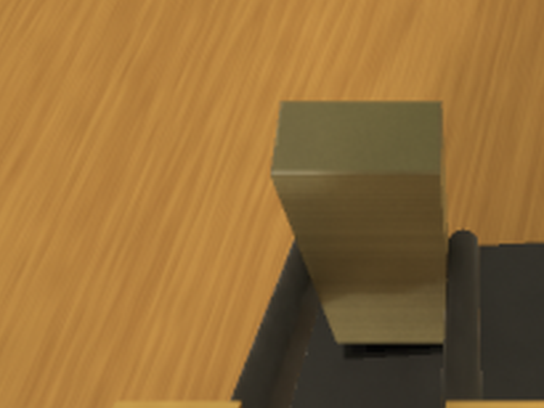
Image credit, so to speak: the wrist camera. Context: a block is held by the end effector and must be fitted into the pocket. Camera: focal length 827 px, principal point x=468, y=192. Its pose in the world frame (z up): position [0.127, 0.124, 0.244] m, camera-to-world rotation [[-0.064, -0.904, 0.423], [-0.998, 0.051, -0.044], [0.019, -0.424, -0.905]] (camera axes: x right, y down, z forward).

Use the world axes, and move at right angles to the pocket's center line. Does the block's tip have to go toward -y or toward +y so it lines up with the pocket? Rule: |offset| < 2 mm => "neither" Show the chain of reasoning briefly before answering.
Move to the right ≈ 3.1 mm, along [0.15, -0.99, 0.00]
Move away from the viewer ≈ -0.4 mm, along [0.99, 0.15, 0.00]
y: 3.1 × -0.99 + -0.4 × 0.15 = -3.1 mm
Answer: -y
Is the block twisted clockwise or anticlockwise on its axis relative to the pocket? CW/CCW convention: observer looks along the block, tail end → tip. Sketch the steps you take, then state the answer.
Across its tip, its midline runs from x=341, y=315 to x=448, y=315
Matched to the pocket, that would run from x=341, y=318 to x=448, y=312
So it's rolled about 4° clockwise
Answer: Clockwise
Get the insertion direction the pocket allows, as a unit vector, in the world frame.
[0.00, 0.00, -1.00]
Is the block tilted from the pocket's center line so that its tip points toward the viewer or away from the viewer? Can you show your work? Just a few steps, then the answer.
If it were straight, the block would be seen about 17° from end-on
It's seen about 22° from end-on
Its tail end leans 22 - 17 = 5° away from the viewer, so its tip points toward the viewer
Answer: Toward
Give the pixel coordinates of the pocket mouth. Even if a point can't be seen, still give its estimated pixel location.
x=409, y=315
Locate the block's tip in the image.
x=395, y=315
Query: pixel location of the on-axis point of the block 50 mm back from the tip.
x=371, y=201
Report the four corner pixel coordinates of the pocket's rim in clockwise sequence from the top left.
x=350, y=287, x=466, y=280, x=470, y=344, x=350, y=351
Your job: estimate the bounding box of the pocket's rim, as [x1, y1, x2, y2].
[350, 280, 470, 351]
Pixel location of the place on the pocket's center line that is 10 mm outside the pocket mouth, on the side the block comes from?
x=407, y=301
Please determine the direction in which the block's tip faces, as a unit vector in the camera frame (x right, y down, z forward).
[0.00, 0.50, 0.86]
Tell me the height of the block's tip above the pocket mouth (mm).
0.9 mm
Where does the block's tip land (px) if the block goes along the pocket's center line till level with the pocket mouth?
x=395, y=316
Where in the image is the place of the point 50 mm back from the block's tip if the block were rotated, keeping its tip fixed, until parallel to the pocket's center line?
x=375, y=226
